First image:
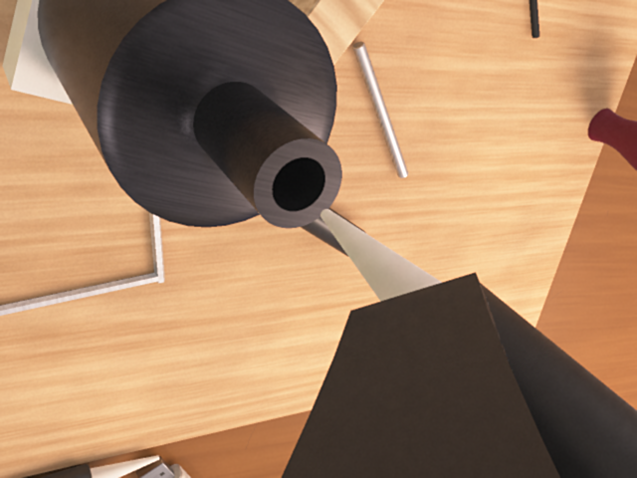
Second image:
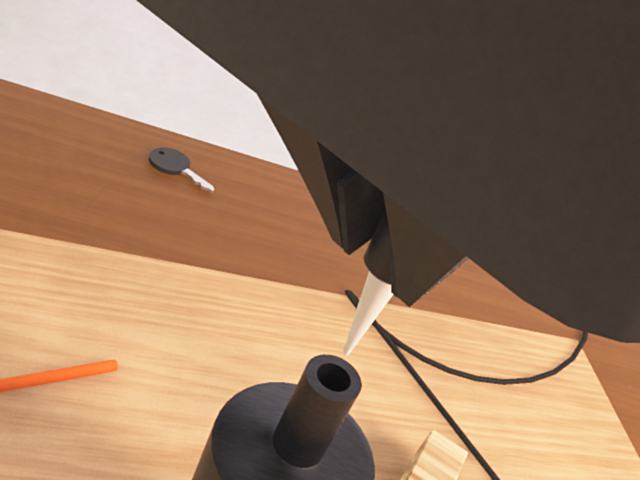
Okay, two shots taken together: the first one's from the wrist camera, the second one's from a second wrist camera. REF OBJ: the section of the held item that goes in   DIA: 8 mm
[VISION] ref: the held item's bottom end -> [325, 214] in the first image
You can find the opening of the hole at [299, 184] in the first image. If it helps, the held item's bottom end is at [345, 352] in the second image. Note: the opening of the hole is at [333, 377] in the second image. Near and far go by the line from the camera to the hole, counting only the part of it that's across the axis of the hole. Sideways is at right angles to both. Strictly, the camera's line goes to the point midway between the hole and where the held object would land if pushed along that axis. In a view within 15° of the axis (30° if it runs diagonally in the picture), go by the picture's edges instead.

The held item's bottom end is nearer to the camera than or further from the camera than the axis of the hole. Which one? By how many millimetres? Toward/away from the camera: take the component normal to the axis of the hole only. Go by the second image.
0 mm

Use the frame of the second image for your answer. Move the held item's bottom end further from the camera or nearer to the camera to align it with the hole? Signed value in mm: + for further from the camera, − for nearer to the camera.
0

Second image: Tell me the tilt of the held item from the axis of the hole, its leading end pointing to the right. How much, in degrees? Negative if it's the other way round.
0
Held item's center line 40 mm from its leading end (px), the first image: [514, 394]
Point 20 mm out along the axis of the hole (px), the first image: [365, 248]
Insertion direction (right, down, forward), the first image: [-0.45, -0.47, 0.75]
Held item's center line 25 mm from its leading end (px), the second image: [384, 277]
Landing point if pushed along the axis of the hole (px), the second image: [332, 377]
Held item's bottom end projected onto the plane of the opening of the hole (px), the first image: [296, 186]
